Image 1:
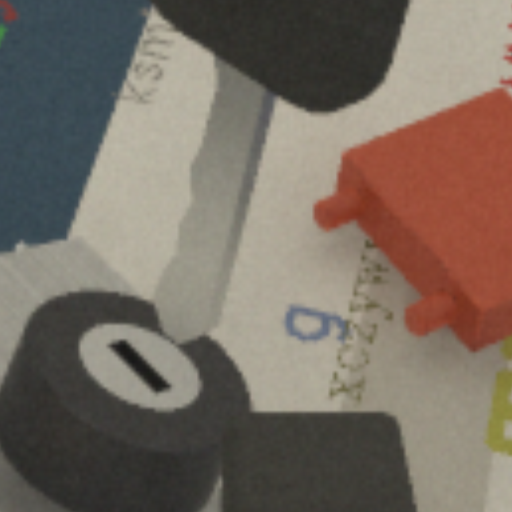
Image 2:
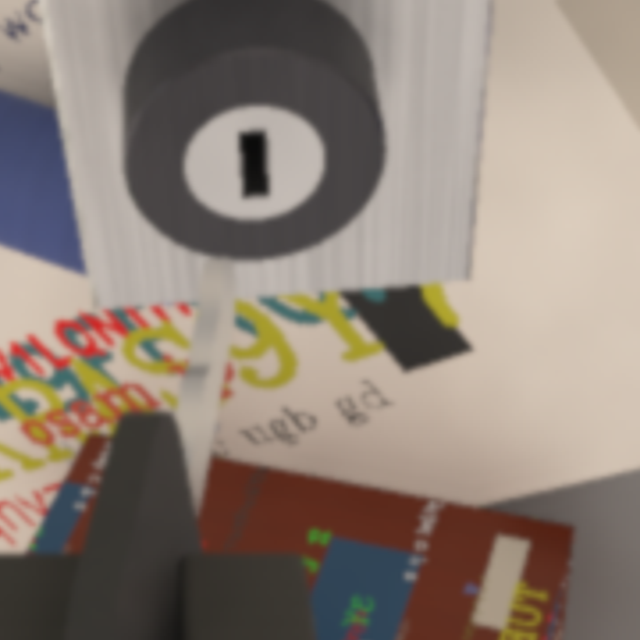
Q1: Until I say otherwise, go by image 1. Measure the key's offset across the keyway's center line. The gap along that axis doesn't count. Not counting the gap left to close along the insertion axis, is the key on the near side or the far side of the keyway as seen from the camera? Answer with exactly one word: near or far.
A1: near
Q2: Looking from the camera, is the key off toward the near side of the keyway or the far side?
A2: Near side
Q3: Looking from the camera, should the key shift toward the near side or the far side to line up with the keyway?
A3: Far side
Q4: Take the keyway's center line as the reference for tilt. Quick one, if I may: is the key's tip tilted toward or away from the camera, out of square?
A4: Away
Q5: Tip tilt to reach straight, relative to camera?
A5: 5° toward the camera.
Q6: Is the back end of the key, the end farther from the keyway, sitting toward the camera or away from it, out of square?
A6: Toward the camera
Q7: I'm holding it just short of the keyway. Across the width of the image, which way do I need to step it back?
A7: To the left.
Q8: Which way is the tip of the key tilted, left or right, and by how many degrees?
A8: Right, 9 degrees
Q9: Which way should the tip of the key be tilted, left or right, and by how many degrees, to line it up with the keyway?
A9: Left, 9 degrees
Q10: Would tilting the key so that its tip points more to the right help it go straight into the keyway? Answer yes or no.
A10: no
